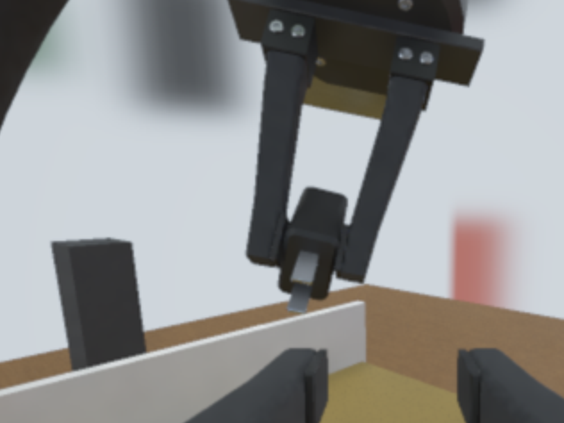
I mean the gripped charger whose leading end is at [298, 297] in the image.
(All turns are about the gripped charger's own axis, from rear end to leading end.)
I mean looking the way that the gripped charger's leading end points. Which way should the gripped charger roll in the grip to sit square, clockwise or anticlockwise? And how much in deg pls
5° clockwise

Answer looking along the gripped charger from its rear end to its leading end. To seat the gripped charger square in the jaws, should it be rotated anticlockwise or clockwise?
Clockwise

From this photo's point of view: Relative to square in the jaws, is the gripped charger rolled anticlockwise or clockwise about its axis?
Clockwise

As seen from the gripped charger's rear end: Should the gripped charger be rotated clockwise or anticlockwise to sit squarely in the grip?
Clockwise

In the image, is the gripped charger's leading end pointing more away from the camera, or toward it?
Toward
